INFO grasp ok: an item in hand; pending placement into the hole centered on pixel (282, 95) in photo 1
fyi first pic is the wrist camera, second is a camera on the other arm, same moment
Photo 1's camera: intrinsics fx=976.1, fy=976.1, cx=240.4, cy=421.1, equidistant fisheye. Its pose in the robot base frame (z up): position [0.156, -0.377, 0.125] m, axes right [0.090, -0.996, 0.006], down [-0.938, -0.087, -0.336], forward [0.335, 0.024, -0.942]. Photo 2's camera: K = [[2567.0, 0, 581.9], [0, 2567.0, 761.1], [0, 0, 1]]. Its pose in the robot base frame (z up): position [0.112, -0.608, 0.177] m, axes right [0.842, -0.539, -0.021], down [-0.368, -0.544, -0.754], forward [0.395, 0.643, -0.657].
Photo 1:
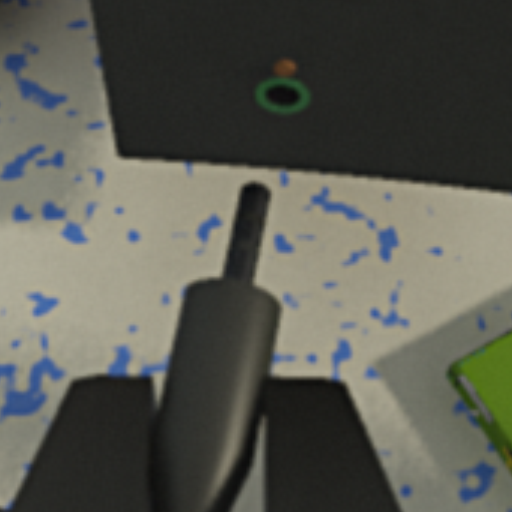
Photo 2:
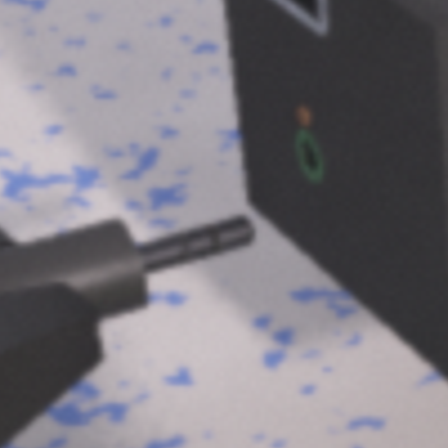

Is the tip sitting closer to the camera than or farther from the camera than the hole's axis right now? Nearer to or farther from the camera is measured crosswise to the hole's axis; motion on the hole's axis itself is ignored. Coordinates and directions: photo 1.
farther
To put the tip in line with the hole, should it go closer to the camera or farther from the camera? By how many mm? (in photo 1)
8 mm closer
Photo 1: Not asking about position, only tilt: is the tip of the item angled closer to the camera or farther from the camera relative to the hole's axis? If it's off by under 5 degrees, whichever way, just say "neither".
neither
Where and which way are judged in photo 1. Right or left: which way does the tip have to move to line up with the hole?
right
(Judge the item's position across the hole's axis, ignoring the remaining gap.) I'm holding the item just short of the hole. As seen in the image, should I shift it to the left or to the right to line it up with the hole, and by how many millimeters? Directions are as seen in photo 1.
To the right, 2 mm
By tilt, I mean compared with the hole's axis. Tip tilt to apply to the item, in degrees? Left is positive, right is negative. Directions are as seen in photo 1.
+5°
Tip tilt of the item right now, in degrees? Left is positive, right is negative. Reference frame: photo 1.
-5°
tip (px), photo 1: x=256, y=187
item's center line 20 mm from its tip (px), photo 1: x=222, y=354
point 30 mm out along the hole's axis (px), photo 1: x=259, y=354
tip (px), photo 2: x=251, y=228
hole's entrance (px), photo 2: x=309, y=156
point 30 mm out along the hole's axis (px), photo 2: x=55, y=234
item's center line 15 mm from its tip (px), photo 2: x=122, y=265
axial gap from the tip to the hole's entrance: 7 mm
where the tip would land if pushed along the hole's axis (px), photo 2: x=307, y=210
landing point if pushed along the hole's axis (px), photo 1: x=261, y=136
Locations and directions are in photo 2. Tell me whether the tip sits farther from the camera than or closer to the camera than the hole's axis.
farther
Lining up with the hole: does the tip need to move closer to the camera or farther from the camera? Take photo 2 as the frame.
closer
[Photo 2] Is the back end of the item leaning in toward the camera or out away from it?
away
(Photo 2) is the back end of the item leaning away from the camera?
yes
